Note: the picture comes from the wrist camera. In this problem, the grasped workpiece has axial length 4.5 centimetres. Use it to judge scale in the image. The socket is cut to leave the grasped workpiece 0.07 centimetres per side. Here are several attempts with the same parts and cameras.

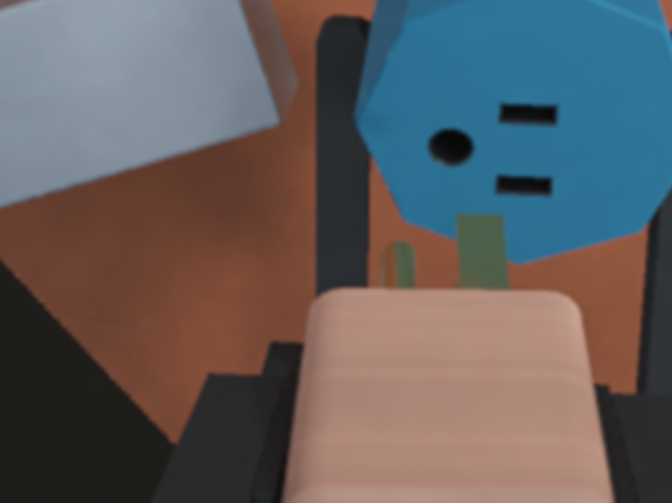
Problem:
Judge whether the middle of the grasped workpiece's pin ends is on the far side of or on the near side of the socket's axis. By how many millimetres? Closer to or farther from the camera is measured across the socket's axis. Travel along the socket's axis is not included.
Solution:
Far side, 9 mm
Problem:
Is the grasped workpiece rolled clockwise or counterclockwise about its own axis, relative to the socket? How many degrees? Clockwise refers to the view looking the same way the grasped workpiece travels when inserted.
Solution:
0 degrees
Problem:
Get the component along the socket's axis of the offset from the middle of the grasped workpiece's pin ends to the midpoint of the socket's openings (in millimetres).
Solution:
11 mm

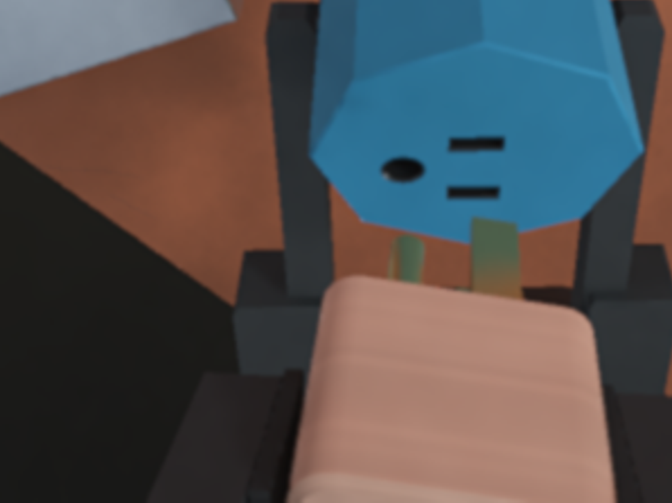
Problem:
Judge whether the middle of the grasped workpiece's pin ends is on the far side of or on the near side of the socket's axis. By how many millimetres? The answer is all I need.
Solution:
Near side, 3 mm
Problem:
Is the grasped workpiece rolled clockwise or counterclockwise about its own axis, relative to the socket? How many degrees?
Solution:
Clockwise, 8 degrees
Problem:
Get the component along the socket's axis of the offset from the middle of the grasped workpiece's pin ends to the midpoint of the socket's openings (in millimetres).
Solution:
15 mm

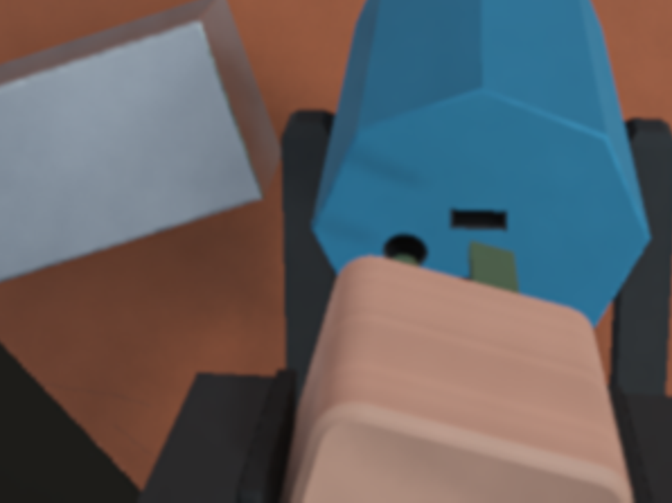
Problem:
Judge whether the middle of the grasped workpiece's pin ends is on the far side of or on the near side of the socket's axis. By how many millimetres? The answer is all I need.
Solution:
Near side, 4 mm
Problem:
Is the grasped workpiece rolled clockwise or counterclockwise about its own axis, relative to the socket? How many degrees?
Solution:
Clockwise, 16 degrees
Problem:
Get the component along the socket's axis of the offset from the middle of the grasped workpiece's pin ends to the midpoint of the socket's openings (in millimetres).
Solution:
9 mm

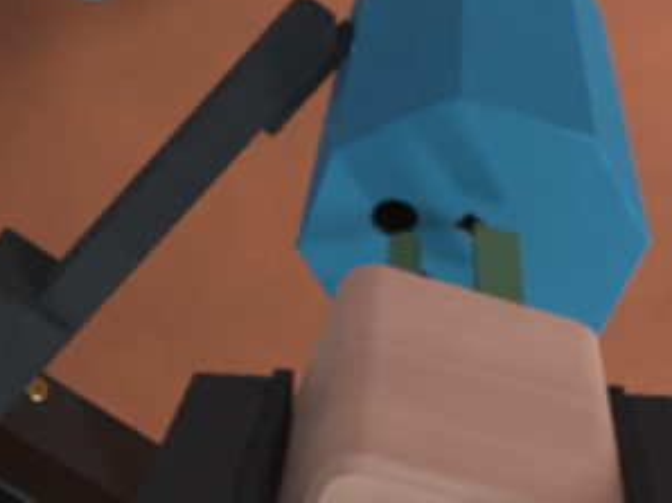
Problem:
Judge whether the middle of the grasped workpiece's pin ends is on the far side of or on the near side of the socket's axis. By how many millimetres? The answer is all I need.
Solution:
0 mm
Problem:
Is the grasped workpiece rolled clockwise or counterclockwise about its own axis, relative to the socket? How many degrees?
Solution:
Counterclockwise, 22 degrees
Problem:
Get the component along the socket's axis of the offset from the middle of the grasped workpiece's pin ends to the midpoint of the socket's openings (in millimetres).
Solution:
3 mm

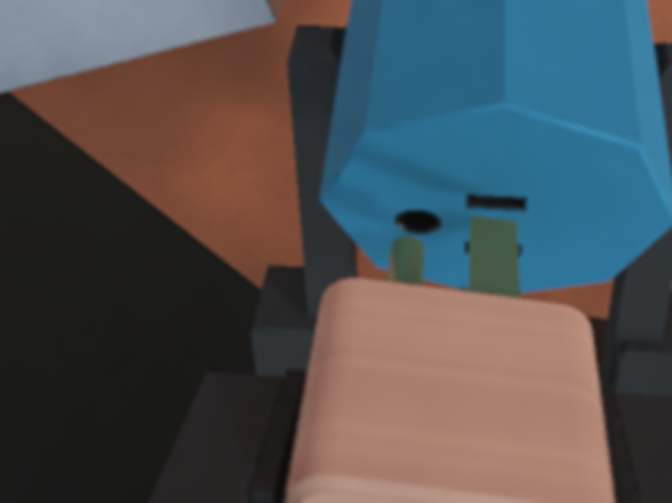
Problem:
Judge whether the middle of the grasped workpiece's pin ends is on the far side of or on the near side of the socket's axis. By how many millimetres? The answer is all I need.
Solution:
Near side, 2 mm
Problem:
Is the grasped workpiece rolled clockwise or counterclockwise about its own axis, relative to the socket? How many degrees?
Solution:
Clockwise, 6 degrees
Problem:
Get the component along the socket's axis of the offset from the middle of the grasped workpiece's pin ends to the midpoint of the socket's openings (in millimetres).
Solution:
5 mm

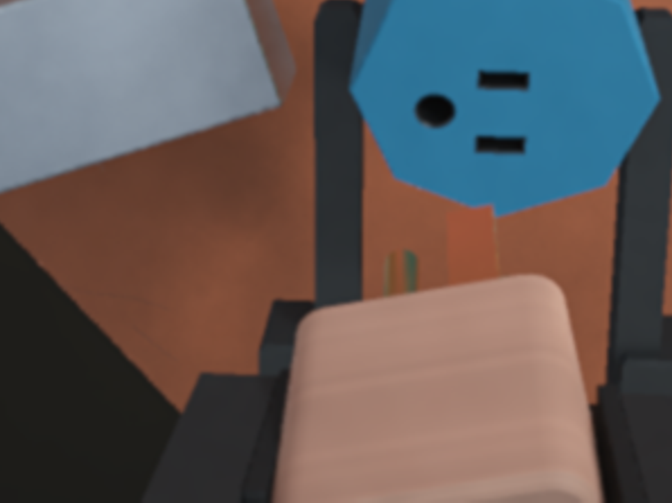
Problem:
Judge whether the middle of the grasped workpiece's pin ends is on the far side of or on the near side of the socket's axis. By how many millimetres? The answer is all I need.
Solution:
Far side, 3 mm
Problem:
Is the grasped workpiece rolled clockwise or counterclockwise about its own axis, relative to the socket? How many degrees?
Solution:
Counterclockwise, 13 degrees
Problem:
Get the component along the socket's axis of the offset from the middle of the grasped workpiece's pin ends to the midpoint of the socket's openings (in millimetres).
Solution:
28 mm

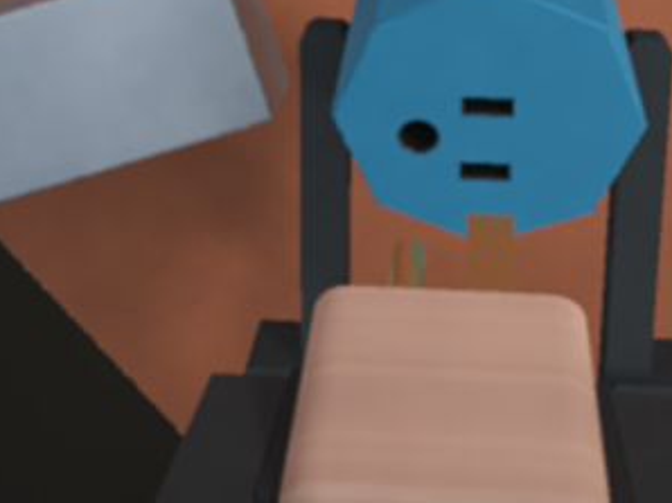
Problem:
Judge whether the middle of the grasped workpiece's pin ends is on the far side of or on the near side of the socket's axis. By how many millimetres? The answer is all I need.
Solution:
0 mm
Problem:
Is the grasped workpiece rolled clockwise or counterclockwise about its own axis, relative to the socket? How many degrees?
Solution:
0 degrees
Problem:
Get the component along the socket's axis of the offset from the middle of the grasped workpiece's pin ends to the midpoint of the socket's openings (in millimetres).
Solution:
24 mm

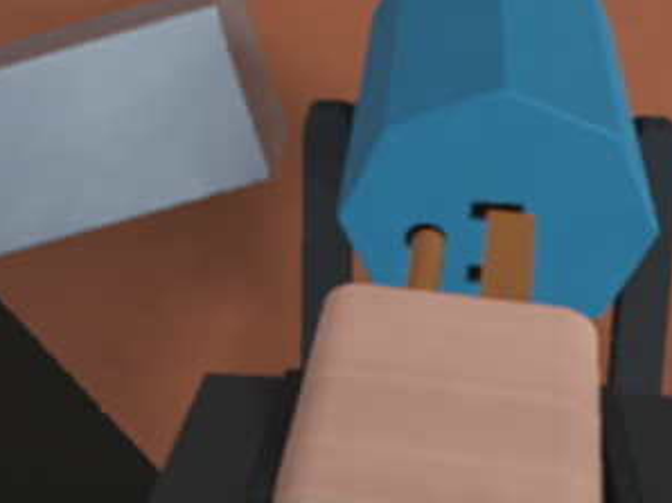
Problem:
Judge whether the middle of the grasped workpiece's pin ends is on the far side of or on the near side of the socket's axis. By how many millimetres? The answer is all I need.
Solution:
Near side, 15 mm
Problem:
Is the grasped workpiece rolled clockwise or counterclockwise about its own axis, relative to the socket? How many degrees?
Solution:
Counterclockwise, 1 degree
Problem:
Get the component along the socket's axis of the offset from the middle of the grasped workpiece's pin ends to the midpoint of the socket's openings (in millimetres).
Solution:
16 mm
